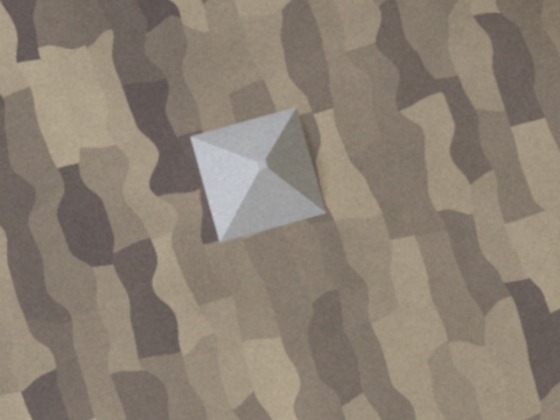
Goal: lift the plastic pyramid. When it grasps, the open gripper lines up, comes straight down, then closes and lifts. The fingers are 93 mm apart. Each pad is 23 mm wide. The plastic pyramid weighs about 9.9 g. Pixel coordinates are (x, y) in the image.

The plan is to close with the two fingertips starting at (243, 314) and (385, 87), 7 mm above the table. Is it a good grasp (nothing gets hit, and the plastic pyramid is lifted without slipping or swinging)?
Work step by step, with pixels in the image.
Way in: clear.
The fingers overlap it by 5 mm from their tips.
They meet a corner or a slope.
That's too steep for friction to hold.
Answer: No
